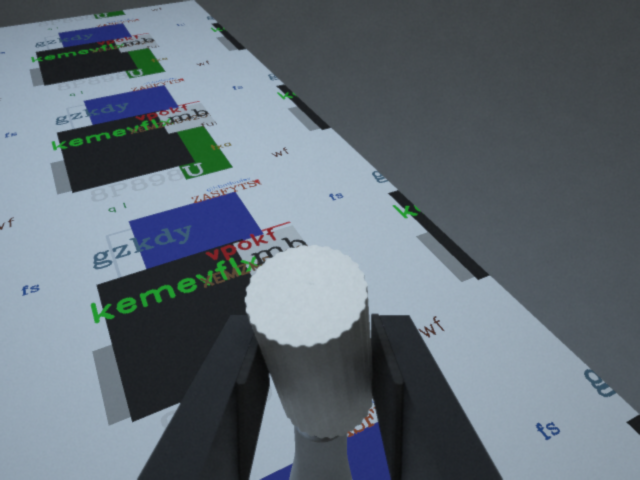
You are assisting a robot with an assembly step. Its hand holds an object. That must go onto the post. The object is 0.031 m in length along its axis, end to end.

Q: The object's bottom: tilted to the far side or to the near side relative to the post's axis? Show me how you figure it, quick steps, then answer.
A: If it were straight, the object would be seen about 33° from end-on
It's seen about 25° from end-on
Its back end leans 33 - 25 = 8° to the near side, so its bottom points to the far side
Final answer: Far side
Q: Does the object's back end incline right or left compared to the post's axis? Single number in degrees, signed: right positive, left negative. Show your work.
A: Bottom at (327, 391)
30 mm back along its center line: (306, 297)
If it were straight, that would be at (329, 273)
The difference has a component of 21.9 px left
At about 7.07 px/mm, that's 21.9 / 7.07 = 3.1 mm
Its back end leans asin(3.1 / 30) = 6° that way, so its bottom points right
Final answer: -6
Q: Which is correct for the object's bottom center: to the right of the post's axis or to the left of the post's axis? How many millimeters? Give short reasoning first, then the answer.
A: Bottom at (327, 391), post at (320, 415)
Gap along the axis ≈ 9.9 mm
Pushed straight on, it lands at (326, 421)
Its miss has a component of 6.1 px right
Scale that way ≈ 5.14 px/mm
Offset = 6.1 / 5.14 = 1.2 mm
Final answer: Right, 1.2 mm
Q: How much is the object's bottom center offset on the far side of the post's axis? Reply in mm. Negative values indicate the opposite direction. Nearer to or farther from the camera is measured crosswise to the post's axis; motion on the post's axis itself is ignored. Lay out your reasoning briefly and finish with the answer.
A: Bottom at (327, 391), post at (320, 415)
Gap along the axis ≈ 9.9 mm
Pushed straight on, it lands at (326, 421)
Its miss has a component of 5.1 px to the near side
Scale that way ≈ 4.68 px/mm
Offset = 5.1 / 4.68 = 1.1 mm
Final answer: -1.1
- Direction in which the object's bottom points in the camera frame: [0.11, 0.65, 0.75]
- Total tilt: 10°
